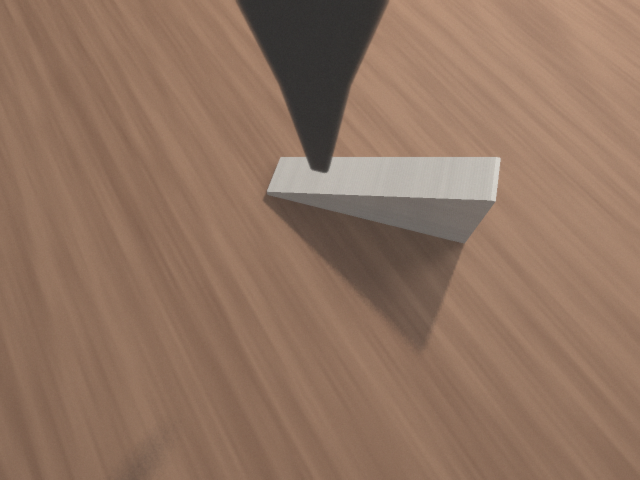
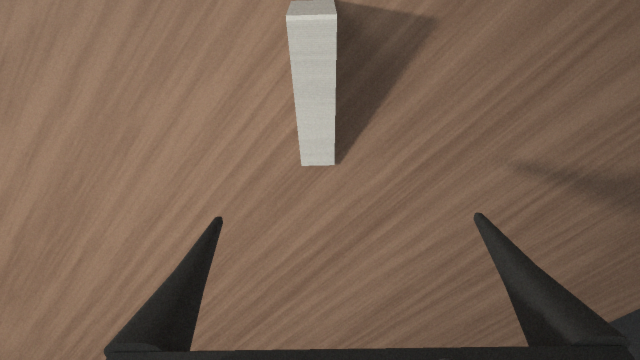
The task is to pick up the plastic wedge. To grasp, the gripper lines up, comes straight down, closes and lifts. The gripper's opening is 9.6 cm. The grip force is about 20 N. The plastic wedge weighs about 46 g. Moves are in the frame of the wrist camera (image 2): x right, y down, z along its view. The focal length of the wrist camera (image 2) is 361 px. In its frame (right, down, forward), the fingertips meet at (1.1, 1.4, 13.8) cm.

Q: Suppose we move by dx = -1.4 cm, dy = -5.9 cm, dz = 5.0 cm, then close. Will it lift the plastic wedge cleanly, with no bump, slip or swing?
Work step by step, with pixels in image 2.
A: Open fingertips: (221, 96) and (405, 93)
Their height above the table: 3.2 cm
Way in: clear.
Between the pads: nothing. They close 0.5 cm short of it.
Answer: No
